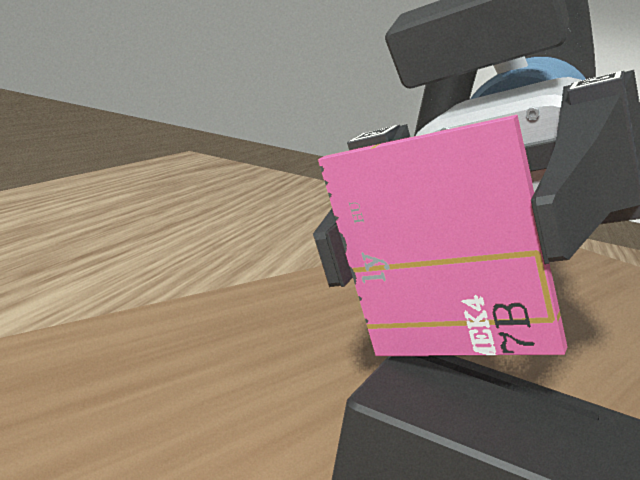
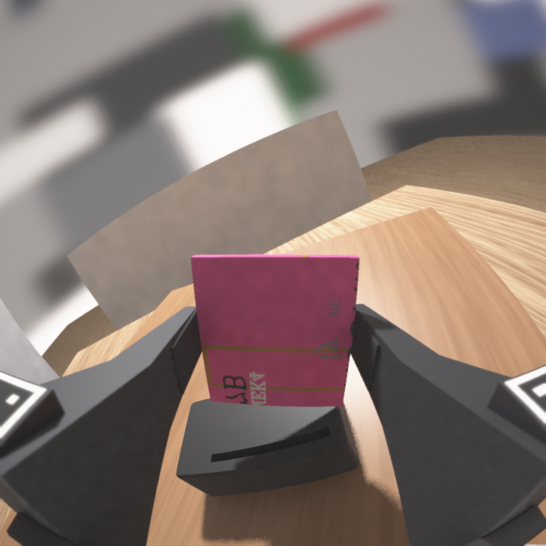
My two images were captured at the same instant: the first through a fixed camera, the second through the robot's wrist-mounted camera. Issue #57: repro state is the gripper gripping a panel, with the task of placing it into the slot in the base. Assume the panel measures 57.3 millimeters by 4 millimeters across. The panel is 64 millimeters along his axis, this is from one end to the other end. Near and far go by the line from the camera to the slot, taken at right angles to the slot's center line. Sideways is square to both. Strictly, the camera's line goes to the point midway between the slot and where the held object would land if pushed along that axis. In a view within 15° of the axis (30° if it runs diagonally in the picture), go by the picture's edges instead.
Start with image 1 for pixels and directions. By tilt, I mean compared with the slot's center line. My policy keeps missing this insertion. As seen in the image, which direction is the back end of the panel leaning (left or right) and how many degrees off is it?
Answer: Left, 25 degrees
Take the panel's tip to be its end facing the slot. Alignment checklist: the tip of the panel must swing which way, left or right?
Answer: left
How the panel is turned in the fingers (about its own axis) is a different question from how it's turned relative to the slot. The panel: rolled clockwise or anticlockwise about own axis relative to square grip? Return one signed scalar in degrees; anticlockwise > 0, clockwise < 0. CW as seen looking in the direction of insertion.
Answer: -5
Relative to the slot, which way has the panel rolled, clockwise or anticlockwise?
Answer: clockwise
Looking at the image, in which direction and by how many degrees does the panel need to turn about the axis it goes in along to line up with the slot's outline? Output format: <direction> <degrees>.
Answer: counterclockwise 5
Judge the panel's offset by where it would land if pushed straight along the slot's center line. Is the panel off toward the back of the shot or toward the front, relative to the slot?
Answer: Toward the front
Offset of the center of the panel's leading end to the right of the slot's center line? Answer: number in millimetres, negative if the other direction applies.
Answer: -12.4
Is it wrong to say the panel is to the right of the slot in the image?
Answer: Yes
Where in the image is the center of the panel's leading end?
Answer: (464, 352)
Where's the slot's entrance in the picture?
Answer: (500, 383)
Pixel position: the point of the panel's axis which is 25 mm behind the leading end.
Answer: (444, 273)
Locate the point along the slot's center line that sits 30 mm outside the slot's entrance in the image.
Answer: (524, 294)
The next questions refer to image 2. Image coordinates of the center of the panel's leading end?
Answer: (275, 403)
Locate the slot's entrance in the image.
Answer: (266, 448)
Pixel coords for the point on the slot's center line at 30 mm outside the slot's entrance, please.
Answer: (230, 414)
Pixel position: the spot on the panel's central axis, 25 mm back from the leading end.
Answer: (275, 356)
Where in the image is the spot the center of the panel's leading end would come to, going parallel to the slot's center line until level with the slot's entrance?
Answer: (286, 417)
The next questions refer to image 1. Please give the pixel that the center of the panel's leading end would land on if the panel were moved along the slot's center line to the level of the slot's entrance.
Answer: (455, 389)
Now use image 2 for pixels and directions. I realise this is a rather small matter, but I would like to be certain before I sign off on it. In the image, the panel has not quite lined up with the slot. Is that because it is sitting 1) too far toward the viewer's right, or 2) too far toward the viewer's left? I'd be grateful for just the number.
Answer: 1
